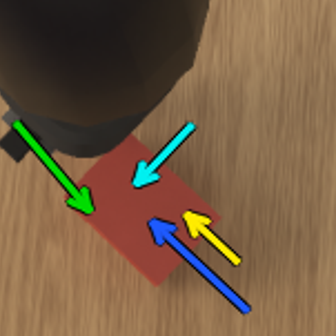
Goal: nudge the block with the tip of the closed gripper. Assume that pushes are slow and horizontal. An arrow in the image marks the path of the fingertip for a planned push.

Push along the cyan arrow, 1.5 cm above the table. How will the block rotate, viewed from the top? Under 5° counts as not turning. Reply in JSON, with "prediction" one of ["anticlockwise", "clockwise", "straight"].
{"prediction": "anticlockwise"}
